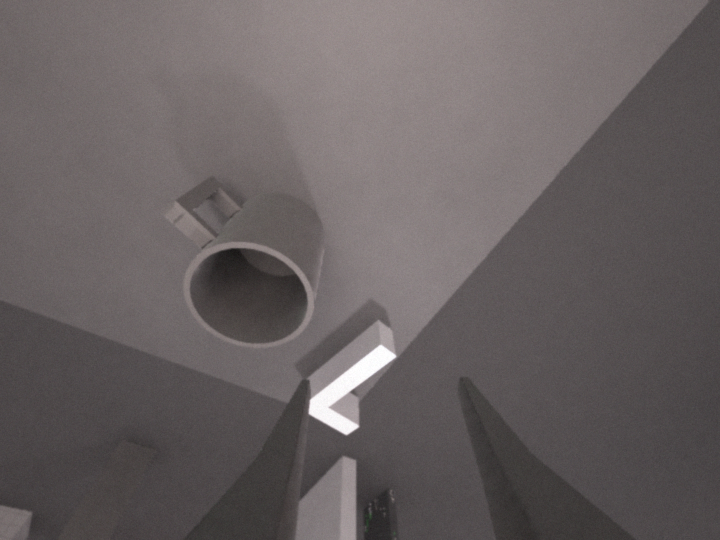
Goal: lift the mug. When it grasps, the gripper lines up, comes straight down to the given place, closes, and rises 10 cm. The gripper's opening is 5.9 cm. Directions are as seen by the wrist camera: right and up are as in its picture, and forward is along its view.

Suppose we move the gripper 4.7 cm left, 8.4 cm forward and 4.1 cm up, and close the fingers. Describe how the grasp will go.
It's held firmly, and lifts cleanly.

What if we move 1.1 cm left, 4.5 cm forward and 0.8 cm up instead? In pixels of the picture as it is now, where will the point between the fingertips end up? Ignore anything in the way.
[357, 341]

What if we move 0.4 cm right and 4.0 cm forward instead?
[386, 358]

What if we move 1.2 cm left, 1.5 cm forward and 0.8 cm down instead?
[355, 390]

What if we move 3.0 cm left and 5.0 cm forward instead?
[323, 353]

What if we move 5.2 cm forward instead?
[377, 352]

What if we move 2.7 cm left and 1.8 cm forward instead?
[322, 371]

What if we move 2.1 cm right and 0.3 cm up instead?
[437, 377]

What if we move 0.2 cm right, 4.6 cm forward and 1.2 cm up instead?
[381, 332]
